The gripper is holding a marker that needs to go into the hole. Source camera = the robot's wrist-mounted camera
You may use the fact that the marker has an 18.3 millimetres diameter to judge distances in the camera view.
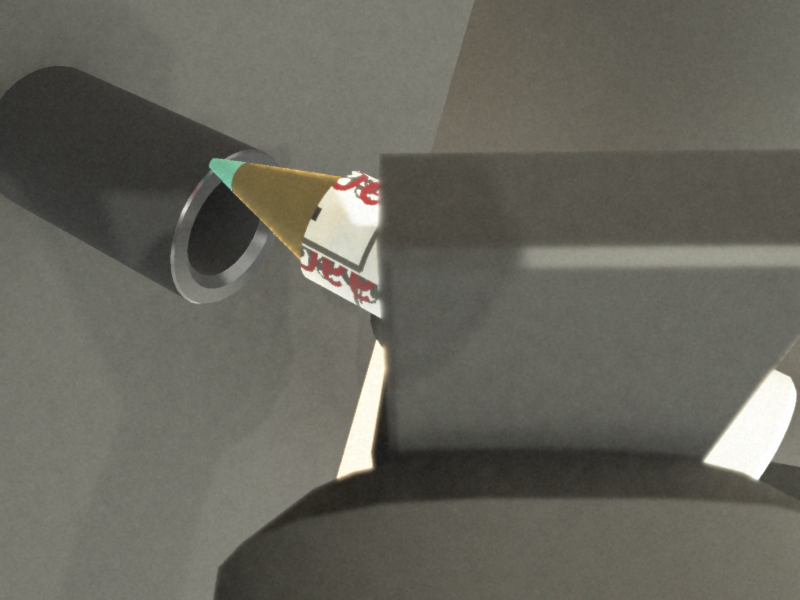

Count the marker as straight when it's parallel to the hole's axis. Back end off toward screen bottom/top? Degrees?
Toward screen bottom, 2°

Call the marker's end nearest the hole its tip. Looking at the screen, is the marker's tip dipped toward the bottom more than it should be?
No

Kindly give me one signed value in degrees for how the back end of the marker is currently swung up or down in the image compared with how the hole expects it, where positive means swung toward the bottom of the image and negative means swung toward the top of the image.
+2°

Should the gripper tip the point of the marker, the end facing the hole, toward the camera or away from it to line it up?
Away from it

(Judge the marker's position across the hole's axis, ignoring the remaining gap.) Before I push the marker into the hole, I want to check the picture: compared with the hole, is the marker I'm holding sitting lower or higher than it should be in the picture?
higher

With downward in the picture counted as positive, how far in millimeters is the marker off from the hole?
-8.8 mm

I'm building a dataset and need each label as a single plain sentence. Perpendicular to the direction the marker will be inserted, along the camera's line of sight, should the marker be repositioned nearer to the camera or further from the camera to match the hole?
It should be repositioned further from the camera.
